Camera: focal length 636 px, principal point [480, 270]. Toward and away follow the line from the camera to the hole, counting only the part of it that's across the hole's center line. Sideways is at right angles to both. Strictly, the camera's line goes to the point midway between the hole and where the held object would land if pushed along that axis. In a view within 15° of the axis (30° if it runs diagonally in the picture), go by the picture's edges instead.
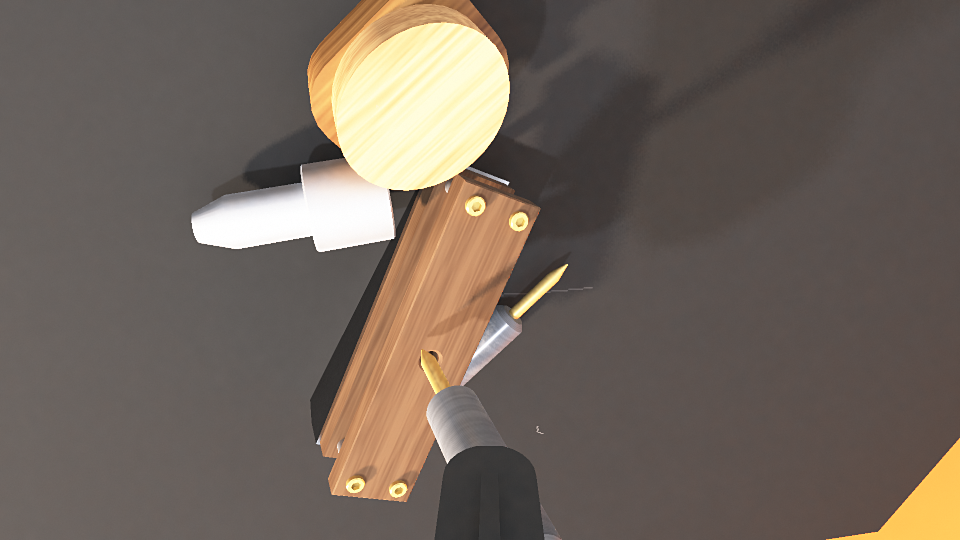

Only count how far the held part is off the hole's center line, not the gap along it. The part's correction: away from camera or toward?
Away from the camera.
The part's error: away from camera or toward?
Toward the camera.
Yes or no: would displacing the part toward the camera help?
No
